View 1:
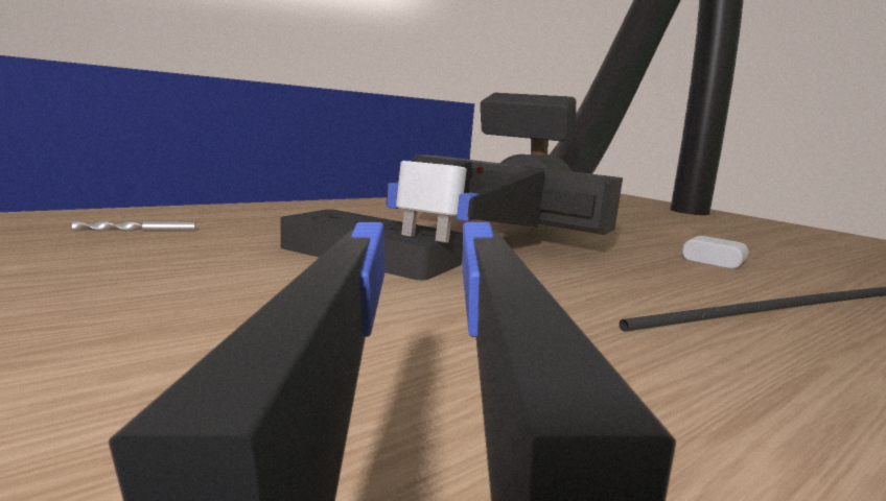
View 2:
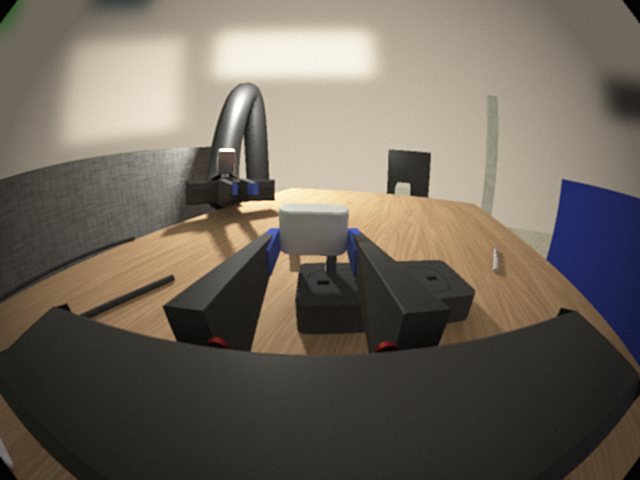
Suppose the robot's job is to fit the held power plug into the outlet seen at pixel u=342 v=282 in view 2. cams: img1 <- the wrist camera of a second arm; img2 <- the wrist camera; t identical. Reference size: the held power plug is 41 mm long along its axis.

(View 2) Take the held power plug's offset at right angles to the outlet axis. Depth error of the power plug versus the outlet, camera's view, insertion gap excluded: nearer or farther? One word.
farther

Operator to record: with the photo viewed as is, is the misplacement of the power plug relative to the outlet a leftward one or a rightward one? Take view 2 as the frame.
Leftward

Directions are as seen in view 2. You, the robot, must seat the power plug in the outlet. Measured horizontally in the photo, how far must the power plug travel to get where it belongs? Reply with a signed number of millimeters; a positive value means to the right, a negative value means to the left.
+17.6 mm

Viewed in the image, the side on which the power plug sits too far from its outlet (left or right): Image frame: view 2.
Left

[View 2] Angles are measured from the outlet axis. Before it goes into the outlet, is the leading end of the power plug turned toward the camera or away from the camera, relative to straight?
away

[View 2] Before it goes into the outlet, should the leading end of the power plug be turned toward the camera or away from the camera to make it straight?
toward

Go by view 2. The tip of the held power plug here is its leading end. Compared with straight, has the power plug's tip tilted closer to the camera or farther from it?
Farther from the camera.

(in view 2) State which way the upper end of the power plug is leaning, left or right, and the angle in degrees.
Right, 2 degrees
